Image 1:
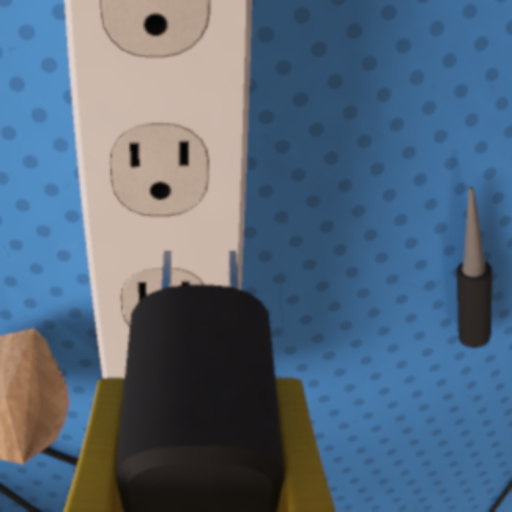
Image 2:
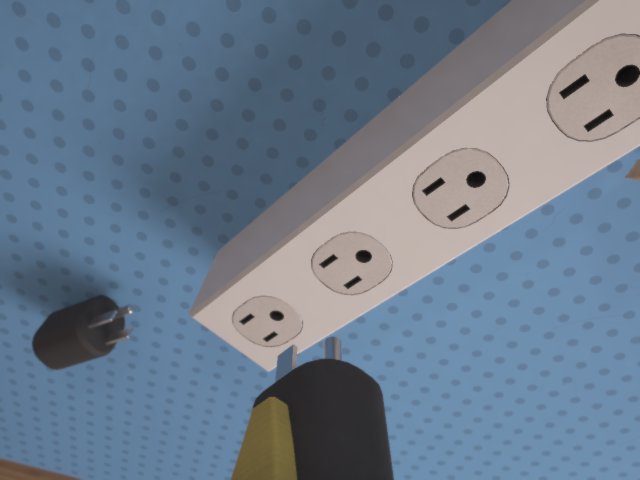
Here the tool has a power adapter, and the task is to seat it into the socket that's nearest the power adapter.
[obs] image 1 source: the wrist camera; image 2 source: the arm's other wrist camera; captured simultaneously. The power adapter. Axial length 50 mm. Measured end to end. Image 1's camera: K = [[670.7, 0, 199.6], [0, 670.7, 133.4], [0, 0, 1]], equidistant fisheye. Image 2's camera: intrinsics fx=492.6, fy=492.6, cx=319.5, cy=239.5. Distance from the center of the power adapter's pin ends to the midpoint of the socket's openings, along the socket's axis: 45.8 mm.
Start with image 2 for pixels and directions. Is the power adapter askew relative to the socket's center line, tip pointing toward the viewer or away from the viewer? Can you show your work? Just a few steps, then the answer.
If it were straight, the power adapter would be seen about 49° from end-on
It's seen about 46° from end-on
Its tail end leans 49 - 46 = 3° toward the viewer, so its tip points away from the viewer
Final answer: away
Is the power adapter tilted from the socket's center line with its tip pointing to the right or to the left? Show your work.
Tip at (317, 352)
30 mm back along its center line: (316, 451)
If it were straight, that would be at (301, 454)
The difference has a component of 15.0 px to the right
At about 4.46 px/mm, that's 15.0 / 4.46 = 3.4 mm
Its tail end leans asin(3.4 / 30) = 7° that way, so its tip points to the left
Final answer: left
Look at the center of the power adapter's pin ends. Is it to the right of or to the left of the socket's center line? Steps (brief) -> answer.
Tip at (317, 352), socket at (351, 264)
Gap along the axis ≈ 45.8 mm
Pushed straight in, it lands at (333, 252)
Its miss has a component of 19.7 px to the left
Scale that way ≈ 2.85 px/mm
Offset = 19.7 / 2.85 = 6.9 mm
Final answer: left
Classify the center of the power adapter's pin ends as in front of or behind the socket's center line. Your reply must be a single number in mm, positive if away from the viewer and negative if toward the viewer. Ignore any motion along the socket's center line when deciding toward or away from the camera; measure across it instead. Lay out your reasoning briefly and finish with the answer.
Image 2: tip at (317, 352), socket at (351, 264)
Image 1: tip at (200, 278), socket at (159, 171)
Let g be the gap along the axis, d the offset away from image 2's camera, and s the offset to the right in image 2
s ≈ -6.9 mm
In image 2 it looks 24.9 mm out along the axis: 0.63 g + 0.78 d + 0.02 s = 24.9
In image 1 it looks 21.7 mm out along the axis: 0.5 g - 0.64 d + 0.59 s = 21.7
Solving: g = 45.5 mm, d = -4.7 mm
Final answer: -4.7
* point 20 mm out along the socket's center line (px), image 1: (159, 213)
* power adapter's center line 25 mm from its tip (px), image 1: (200, 377)
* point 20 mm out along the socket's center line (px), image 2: (347, 303)
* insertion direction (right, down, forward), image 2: [0.12, -0.58, 0.80]
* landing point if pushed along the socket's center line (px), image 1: (191, 167)
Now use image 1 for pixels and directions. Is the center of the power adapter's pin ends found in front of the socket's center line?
yes
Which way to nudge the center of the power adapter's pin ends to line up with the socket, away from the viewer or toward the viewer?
away
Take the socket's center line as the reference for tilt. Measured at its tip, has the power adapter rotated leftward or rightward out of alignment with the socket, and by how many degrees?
Rightward, 3°
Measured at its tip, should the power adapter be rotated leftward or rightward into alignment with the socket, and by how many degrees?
Leftward, 3°
